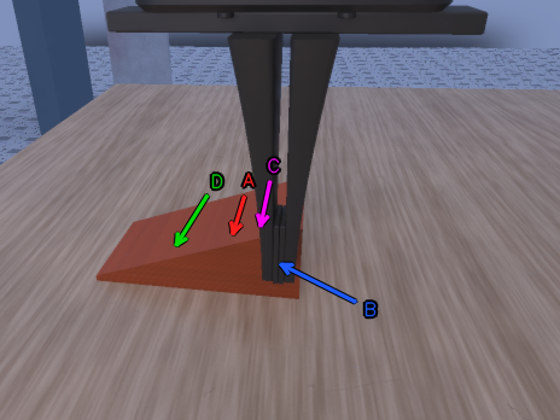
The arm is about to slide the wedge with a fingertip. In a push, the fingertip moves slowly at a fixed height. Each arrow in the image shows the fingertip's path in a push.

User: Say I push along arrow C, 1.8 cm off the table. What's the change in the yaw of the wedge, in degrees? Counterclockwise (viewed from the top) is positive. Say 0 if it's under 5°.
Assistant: -18
